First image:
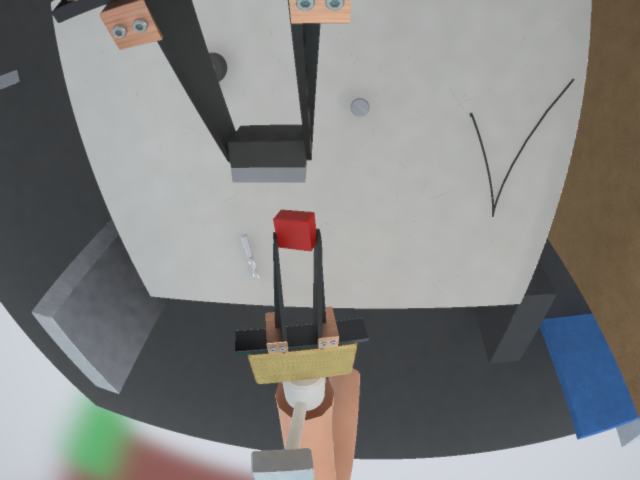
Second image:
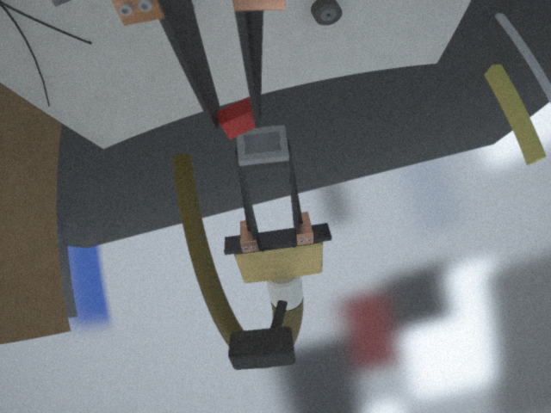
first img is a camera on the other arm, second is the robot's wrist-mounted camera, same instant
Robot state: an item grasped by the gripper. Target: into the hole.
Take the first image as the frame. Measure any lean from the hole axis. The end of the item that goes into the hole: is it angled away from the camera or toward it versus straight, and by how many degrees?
Away from the camera, 4°

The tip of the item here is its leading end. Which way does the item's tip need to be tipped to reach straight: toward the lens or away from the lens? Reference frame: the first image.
Toward the lens, by 4°.

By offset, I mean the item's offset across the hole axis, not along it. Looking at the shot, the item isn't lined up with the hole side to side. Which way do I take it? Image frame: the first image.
Left

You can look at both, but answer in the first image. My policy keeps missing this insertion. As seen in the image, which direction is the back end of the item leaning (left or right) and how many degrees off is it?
Right, 5 degrees

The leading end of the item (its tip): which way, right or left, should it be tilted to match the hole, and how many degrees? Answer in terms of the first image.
Right, 5°

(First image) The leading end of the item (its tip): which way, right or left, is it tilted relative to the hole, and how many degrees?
Left, 5°
